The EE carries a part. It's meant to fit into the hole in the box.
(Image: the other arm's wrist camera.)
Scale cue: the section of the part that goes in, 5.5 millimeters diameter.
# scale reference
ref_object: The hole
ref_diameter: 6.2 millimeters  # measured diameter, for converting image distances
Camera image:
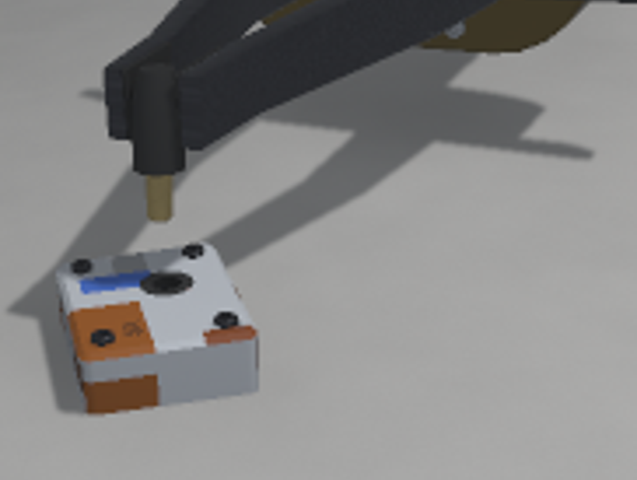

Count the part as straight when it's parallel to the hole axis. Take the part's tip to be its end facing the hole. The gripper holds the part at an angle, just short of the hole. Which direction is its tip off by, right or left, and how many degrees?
Left, 3 degrees

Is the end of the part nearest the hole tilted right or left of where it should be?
left
